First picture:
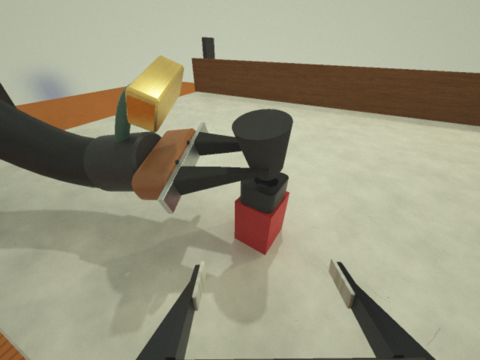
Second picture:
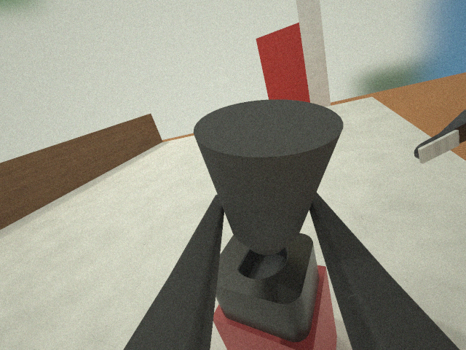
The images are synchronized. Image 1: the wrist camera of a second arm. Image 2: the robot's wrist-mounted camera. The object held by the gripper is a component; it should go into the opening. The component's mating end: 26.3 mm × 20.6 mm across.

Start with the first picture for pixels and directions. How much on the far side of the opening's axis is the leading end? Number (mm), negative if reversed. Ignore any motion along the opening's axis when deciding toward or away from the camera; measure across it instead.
-5.4

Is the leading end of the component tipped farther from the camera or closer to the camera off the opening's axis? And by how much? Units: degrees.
Farther, 12.3°

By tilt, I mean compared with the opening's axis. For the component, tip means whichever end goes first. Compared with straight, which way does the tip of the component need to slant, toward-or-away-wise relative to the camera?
Toward the camera

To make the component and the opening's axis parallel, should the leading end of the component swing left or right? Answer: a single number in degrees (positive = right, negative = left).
-9.7

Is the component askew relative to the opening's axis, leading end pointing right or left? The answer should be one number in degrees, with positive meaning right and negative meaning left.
9.7

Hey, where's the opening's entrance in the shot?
[266, 179]

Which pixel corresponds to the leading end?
[267, 173]

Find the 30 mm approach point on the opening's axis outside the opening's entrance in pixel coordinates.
[269, 157]

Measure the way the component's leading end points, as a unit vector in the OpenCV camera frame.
[0.19, 0.68, 0.70]

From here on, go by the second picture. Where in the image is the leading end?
[265, 236]

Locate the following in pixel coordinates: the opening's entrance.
[260, 255]

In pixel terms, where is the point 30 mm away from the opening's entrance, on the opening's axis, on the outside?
[246, 210]

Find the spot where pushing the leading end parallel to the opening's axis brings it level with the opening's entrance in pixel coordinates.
[270, 253]

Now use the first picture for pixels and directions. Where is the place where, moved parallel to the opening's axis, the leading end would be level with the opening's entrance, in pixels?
[266, 182]

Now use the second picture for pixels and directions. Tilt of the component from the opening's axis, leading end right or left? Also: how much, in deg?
Left, 10.3°

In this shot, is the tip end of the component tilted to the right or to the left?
It's tilted to the left.
